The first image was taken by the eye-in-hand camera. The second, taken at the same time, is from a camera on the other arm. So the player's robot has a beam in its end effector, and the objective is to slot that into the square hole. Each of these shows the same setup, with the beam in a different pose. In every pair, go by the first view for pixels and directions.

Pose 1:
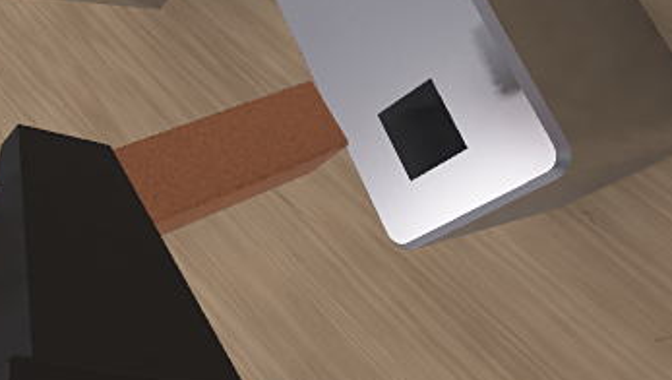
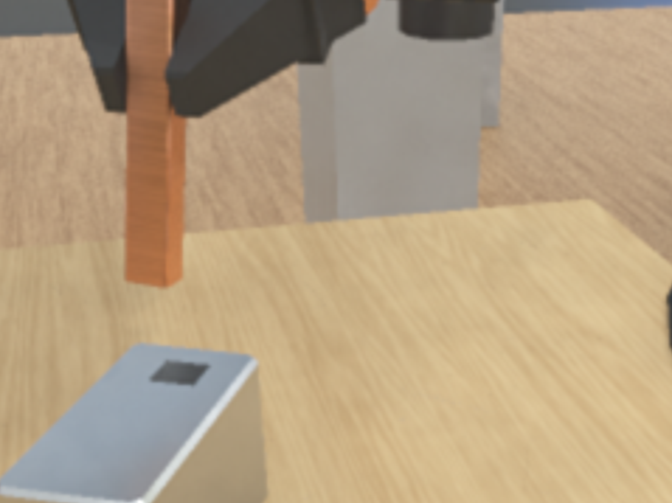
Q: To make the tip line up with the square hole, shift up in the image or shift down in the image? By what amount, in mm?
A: down, 3.0 mm
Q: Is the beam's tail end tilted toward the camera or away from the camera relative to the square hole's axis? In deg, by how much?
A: away, 2°
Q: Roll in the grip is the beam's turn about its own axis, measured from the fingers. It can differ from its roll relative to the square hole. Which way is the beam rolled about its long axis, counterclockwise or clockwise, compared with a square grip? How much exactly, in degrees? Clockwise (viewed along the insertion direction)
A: 0°
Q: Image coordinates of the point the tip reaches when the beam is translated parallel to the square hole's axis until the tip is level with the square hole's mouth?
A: (424, 109)
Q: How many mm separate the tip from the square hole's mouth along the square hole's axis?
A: 24.2 mm

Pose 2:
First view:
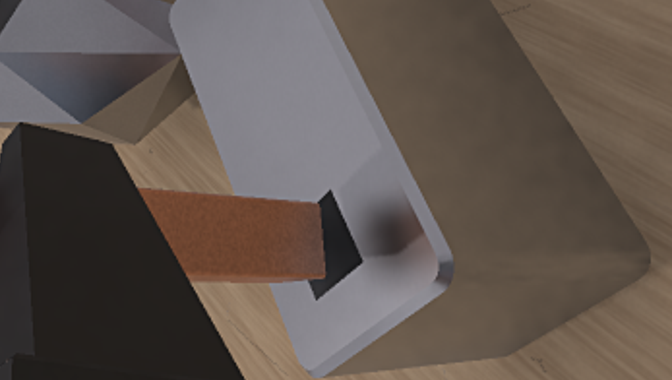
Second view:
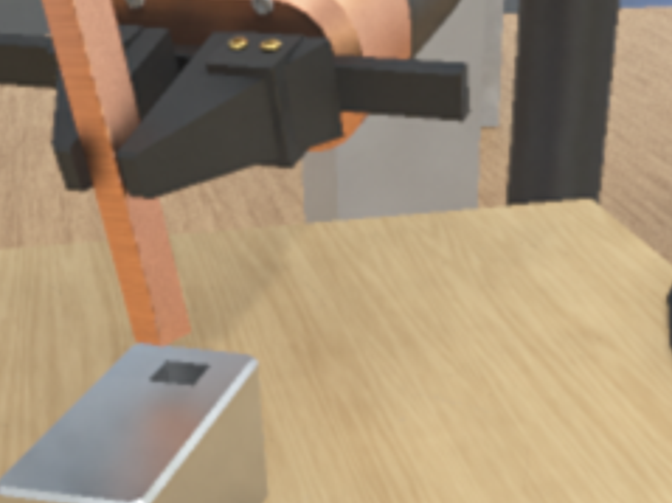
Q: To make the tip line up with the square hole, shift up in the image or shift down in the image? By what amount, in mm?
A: down, 0.4 mm
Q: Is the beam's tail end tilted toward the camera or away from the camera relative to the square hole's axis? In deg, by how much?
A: toward, 7°
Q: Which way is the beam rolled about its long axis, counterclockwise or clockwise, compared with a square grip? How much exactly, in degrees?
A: clockwise, 15°
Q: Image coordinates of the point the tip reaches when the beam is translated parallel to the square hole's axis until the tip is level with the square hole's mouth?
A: (343, 242)
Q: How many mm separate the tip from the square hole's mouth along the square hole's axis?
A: 8.4 mm

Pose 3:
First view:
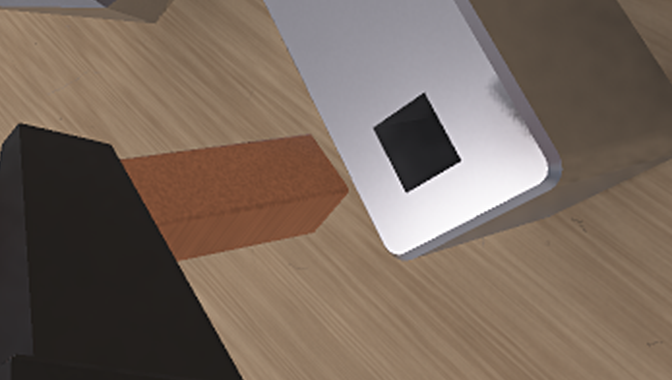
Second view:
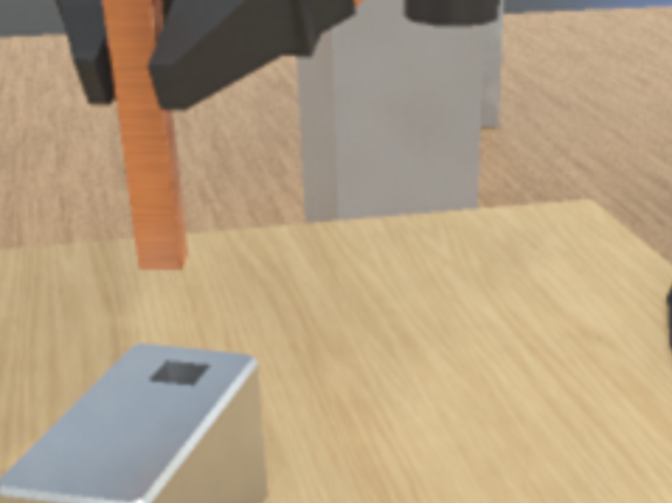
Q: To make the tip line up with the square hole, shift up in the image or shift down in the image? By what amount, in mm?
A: up, 2.5 mm
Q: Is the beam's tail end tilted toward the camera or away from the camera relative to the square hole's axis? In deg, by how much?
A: away, 2°
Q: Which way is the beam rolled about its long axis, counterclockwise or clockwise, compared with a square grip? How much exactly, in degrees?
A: counterclockwise, 13°
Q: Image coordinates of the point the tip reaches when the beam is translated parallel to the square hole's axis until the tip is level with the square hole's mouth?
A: (435, 156)
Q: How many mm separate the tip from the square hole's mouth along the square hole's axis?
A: 26.6 mm
